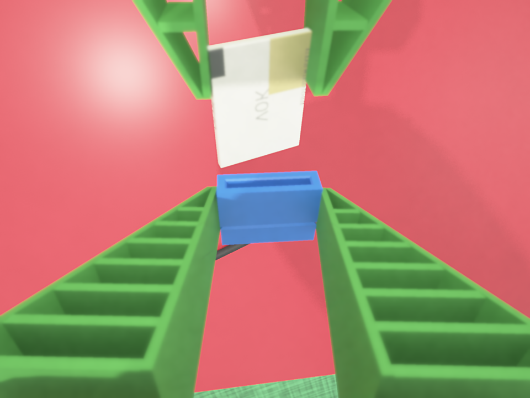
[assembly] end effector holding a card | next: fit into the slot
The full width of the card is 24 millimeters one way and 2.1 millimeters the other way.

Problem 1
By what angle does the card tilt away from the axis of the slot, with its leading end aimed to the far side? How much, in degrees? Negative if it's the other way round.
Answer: 5
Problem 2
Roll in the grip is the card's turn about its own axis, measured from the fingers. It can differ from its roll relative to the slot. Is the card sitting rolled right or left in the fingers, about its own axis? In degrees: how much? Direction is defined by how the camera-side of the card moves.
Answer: 19° right
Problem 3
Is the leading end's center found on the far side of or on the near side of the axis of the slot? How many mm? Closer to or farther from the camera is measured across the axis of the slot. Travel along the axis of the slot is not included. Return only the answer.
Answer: 1.8 mm to the far side
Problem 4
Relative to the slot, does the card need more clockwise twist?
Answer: Yes.
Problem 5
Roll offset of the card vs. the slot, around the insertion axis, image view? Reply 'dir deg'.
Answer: ccw 20
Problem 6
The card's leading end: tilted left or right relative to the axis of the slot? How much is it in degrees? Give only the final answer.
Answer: 0°
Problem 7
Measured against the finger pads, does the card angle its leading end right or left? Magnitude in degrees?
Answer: 1° right
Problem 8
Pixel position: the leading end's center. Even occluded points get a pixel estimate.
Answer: (259, 154)
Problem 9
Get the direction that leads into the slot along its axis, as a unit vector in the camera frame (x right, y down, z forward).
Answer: [-0.02, 0.73, 0.68]
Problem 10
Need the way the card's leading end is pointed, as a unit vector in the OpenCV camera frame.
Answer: [-0.01, 0.67, 0.75]
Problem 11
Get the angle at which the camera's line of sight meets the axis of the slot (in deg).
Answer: 50
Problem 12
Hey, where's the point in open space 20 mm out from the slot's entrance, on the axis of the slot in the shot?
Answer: (271, 121)
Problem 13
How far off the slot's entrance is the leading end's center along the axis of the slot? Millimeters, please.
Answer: 8.5 mm
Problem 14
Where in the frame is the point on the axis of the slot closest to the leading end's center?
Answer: (269, 158)
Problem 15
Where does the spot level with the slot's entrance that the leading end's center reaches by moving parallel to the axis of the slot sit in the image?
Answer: (259, 177)
